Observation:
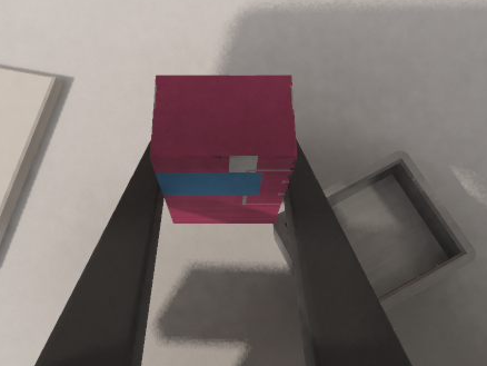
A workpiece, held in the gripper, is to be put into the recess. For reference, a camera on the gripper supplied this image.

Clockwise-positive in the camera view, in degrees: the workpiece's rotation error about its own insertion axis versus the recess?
26°

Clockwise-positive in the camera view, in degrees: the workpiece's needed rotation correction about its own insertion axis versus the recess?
-26°

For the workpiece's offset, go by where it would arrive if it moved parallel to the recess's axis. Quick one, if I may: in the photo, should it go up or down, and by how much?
Down, 8.5 mm

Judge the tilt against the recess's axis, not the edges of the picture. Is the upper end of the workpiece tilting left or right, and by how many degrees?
Right, 6 degrees

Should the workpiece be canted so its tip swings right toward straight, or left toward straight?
Right

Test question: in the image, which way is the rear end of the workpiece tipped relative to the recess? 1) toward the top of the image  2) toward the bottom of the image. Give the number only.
1

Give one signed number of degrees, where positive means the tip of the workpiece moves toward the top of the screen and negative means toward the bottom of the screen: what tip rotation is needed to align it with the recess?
2

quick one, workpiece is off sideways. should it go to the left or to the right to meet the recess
to the right
